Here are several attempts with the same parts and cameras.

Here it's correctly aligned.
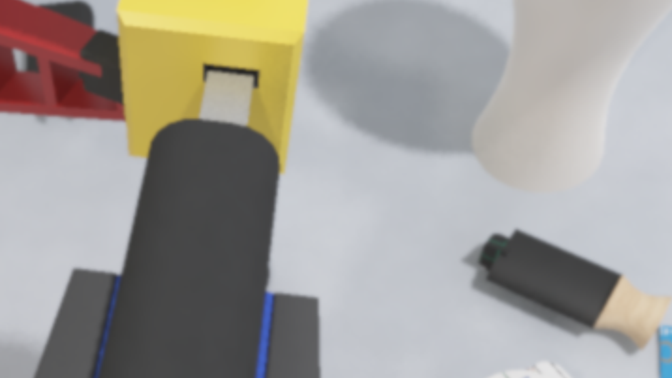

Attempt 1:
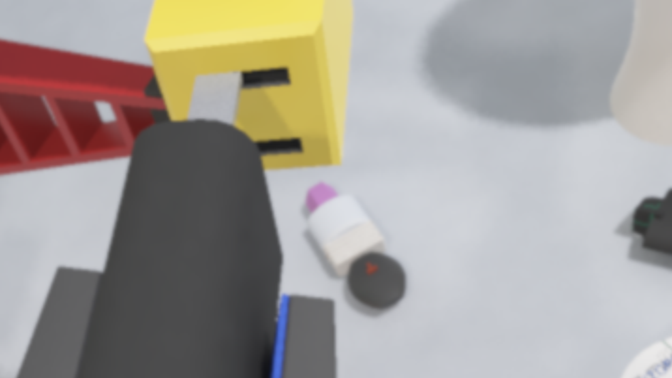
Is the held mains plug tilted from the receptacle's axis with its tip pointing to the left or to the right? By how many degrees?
0°

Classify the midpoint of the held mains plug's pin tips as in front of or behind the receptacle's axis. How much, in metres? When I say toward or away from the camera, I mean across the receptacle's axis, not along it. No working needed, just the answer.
0.001 m in front

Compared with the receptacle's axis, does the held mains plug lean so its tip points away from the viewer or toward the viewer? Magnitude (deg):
0°

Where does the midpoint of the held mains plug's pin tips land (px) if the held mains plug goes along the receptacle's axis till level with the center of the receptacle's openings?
(230,100)

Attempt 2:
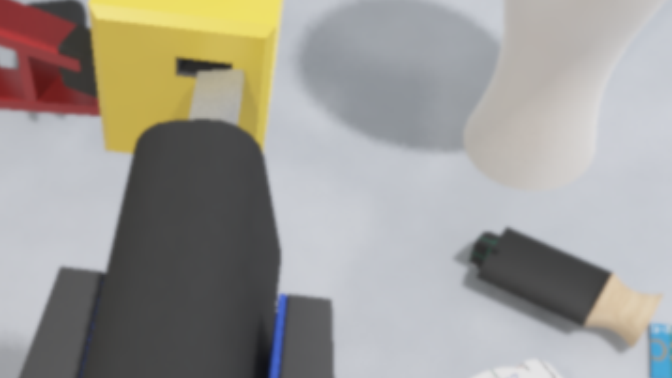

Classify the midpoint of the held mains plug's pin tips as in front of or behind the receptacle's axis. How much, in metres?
0.001 m in front

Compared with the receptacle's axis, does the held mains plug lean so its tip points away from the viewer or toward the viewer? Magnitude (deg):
1° toward

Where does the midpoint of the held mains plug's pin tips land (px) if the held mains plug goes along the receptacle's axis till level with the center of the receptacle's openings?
(229,108)
